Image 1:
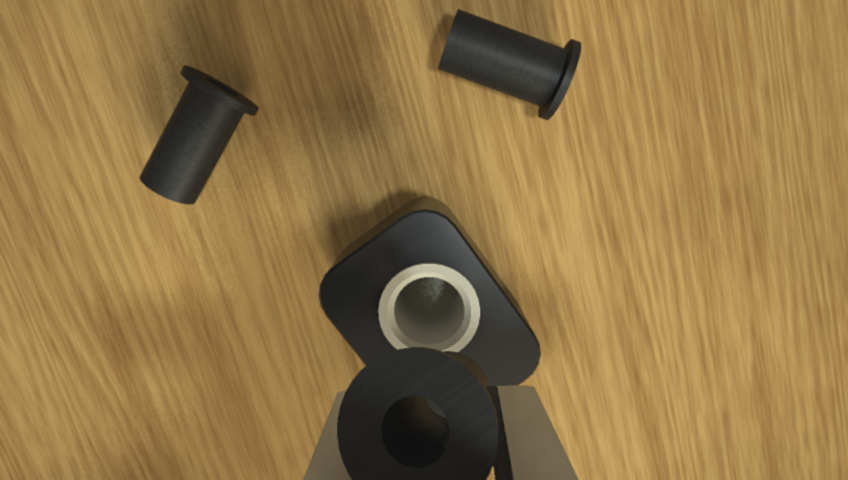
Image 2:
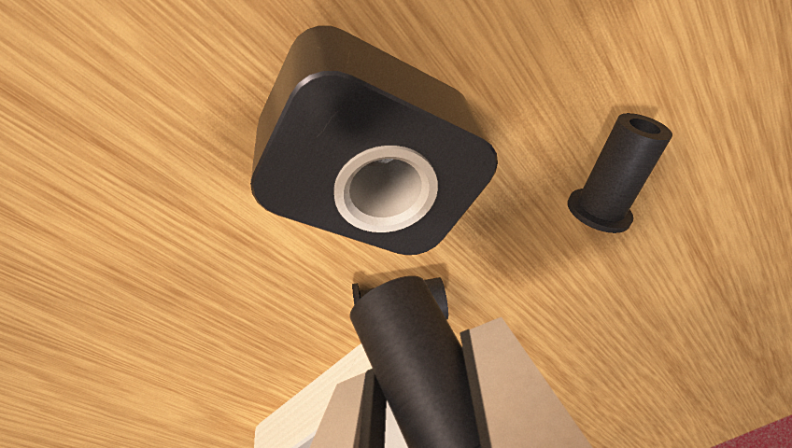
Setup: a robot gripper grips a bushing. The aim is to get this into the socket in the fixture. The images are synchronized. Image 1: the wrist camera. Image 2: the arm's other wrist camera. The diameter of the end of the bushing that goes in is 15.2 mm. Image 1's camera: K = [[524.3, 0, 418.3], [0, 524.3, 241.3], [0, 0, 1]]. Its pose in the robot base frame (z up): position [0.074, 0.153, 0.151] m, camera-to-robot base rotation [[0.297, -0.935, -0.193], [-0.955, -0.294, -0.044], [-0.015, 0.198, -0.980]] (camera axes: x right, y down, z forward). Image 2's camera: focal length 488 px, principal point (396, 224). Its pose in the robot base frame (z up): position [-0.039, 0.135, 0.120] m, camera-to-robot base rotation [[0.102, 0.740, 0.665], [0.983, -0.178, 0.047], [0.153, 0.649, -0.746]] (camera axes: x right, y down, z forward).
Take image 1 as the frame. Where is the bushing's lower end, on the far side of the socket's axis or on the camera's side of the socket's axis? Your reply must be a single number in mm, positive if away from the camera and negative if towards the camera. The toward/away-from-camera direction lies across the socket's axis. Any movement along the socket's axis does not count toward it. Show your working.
Image 1: leading end at (448, 393), socket at (429, 313)
Image 2: leading end at (388, 301), socket at (386, 193)
Let g be the gap along the axis, d the offset away from image 1's camera, and s the offset to the right in image 1
s ≈ 3.3 mm
In image 1 it looks 14.6 mm out along the axis: 0.33 g + 0.94 d - 0.04 s = 14.6
In image 2 it looks 19.3 mm out along the axis: 0.62 g - 0.75 d + 0.23 s = 19.3
Solving: g = 34.3 mm, d = 3.6 mm
So: 3.6

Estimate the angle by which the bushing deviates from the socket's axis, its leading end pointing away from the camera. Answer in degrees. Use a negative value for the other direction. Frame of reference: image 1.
19

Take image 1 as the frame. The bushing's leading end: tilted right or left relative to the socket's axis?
Right
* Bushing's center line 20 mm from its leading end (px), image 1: (430, 414)
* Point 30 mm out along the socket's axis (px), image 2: (408, 286)
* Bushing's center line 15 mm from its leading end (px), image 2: (425, 374)
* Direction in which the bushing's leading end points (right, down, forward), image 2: [-0.43, -0.74, 0.51]
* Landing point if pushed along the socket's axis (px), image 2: (367, 189)
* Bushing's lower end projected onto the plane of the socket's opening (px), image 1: (443, 326)

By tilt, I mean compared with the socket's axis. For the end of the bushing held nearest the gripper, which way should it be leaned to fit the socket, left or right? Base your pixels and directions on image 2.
left
